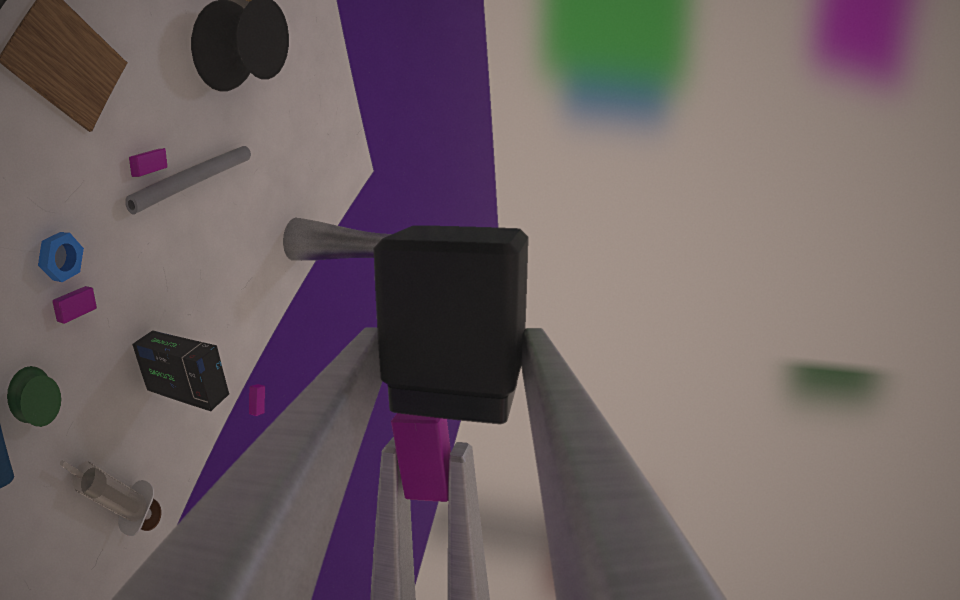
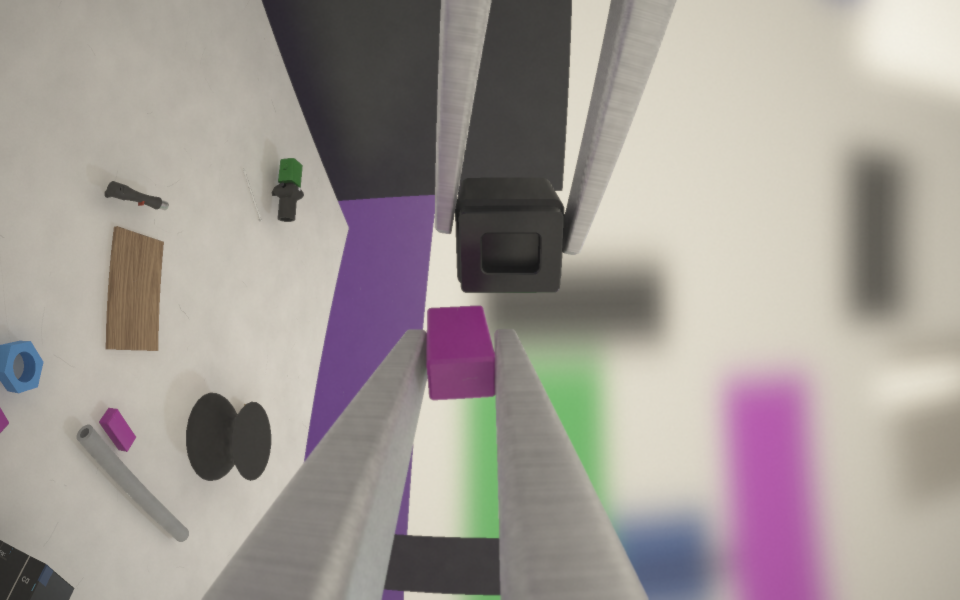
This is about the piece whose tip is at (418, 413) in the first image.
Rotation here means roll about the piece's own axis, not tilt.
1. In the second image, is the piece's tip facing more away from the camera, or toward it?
Away
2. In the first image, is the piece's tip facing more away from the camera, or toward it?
Toward
